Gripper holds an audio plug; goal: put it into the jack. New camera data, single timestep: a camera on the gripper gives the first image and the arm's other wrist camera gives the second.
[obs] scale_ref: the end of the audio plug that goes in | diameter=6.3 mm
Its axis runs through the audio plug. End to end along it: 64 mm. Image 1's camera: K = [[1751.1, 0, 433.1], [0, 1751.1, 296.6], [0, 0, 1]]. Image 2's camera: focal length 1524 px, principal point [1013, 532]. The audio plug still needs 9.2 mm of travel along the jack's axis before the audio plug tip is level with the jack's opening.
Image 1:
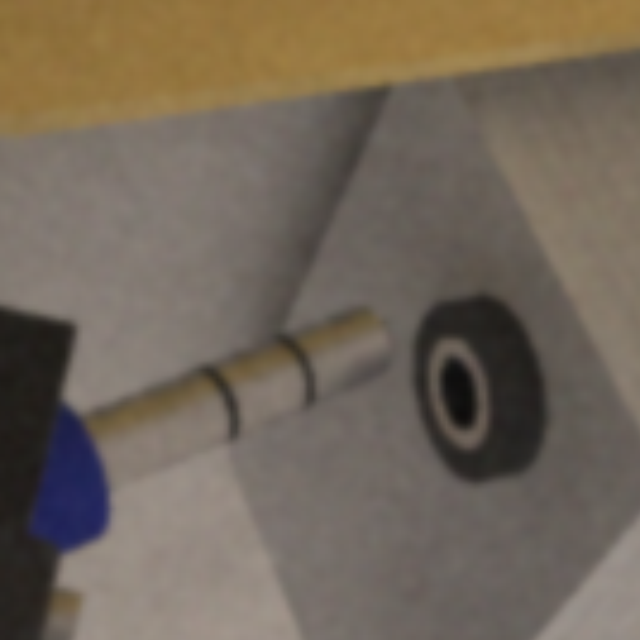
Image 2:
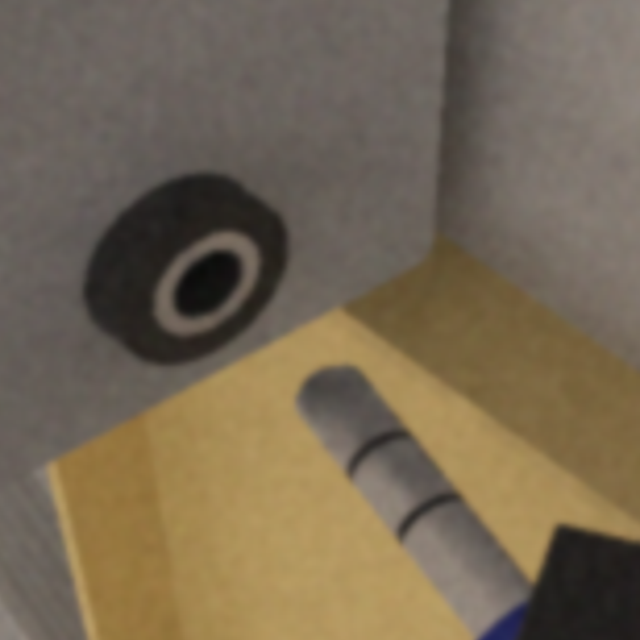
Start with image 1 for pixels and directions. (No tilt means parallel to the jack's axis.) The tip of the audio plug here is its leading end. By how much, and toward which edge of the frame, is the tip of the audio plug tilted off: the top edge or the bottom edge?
10° toward the top edge

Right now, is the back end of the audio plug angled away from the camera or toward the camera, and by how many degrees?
Toward the camera, 9 degrees

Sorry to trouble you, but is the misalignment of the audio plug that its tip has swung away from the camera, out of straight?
Yes

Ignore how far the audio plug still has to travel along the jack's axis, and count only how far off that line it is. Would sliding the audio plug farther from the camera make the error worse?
No

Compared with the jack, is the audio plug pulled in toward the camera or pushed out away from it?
Pulled in
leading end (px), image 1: [375, 337]
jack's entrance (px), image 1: [458, 393]
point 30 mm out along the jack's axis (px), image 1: [138, 463]
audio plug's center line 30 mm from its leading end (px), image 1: [65, 465]
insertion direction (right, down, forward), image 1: [0.86, -0.16, 0.48]
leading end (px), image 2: [323, 383]
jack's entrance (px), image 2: [208, 284]
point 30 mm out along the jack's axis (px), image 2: [482, 492]
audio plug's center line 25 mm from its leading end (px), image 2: [489, 592]
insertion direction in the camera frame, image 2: [-0.80, -0.58, 0.14]
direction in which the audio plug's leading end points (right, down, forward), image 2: [-0.66, -0.71, 0.24]
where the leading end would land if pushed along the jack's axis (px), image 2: [245, 324]
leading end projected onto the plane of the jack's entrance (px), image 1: [468, 319]

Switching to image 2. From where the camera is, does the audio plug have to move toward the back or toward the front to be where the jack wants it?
front

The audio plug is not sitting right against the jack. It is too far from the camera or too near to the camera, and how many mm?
Too far from the camera, by 8 mm.

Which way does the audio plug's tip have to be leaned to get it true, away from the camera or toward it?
Toward

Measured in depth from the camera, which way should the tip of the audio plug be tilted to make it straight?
Toward the camera

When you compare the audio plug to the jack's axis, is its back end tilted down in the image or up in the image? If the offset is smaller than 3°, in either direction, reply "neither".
down

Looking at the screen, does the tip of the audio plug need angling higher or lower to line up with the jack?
Lower
